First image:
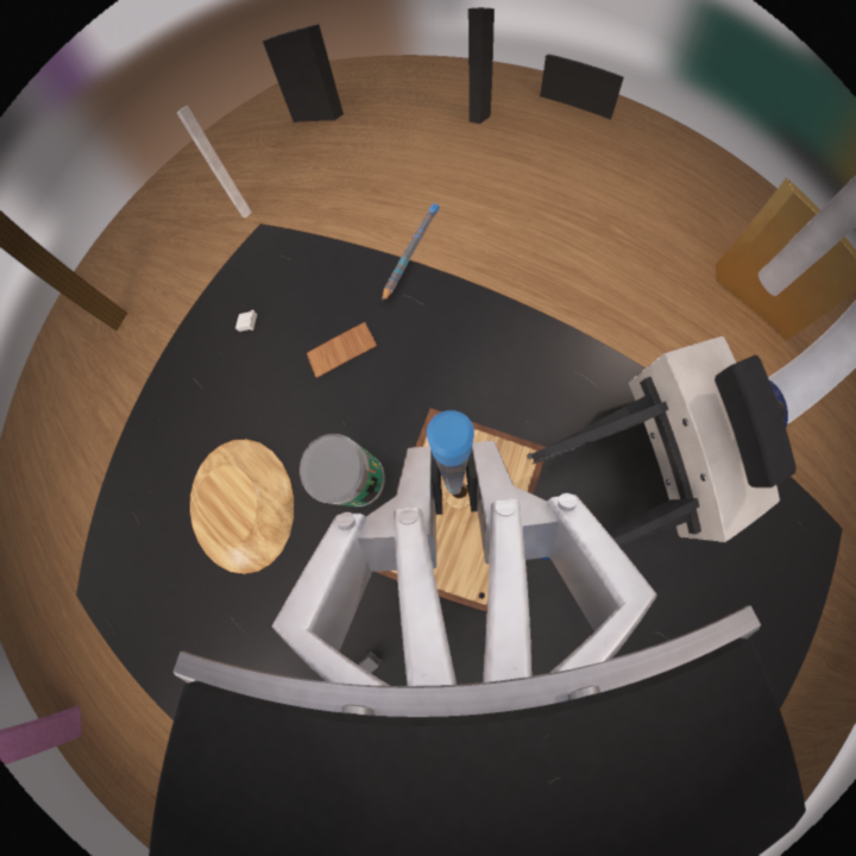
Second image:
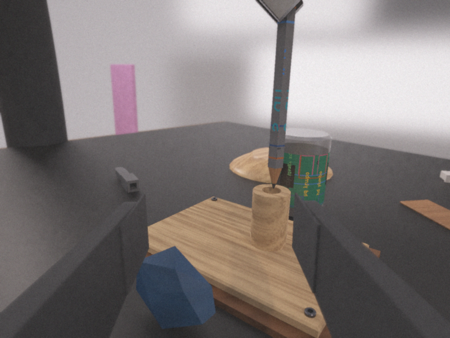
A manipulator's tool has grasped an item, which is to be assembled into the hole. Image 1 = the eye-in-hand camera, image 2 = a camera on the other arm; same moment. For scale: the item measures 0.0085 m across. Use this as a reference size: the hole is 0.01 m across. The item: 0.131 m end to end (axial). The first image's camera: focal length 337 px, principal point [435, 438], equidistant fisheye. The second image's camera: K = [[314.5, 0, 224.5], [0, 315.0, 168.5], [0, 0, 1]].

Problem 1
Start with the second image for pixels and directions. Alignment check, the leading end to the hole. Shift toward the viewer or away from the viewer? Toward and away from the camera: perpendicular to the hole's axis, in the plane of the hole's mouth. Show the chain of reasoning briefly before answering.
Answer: Leading end at [273, 188], hole at [271, 190]
Gap along the axis ≈ 0.2 mm
Pushed straight in, it lands at [273, 188]
Its miss has a component of 1.8 px away from the viewer
Scale that way ≈ 0.67 px/mm
Offset = 1.8 / 0.67 = 2.7 mm
=> Toward
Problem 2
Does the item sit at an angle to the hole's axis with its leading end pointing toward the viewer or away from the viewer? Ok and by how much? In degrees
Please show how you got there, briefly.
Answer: If it were straight, the item would be seen about 70° from end-on
It's seen about 70° from end-on
Its top leans 70 - 70 = 0°
=> 0 degrees
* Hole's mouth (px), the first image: [459, 489]
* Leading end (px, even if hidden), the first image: [454, 489]
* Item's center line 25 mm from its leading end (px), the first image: [454, 485]
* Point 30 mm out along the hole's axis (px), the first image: [460, 485]
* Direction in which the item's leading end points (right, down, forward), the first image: [0.06, 0.22, 0.97]
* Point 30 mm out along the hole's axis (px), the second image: [276, 131]
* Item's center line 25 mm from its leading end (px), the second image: [277, 140]
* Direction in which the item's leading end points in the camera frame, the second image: [-0.03, 0.96, 0.29]
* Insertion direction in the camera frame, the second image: [-0.03, 0.96, 0.29]
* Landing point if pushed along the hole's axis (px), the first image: [454, 489]
